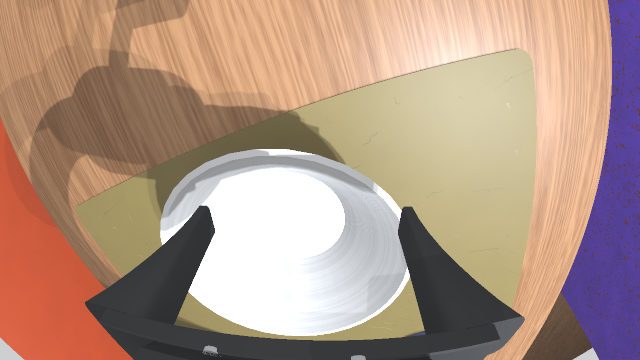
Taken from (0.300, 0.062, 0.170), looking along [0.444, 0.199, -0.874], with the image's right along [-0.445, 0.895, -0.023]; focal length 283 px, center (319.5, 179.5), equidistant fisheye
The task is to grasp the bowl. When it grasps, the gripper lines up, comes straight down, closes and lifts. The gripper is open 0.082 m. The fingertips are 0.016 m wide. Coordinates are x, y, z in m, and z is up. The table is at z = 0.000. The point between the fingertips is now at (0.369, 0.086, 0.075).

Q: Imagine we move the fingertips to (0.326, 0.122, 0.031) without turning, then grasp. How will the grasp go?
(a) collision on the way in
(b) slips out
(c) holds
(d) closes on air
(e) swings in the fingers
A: a

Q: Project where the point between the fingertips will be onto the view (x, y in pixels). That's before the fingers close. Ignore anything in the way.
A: (404, 137)
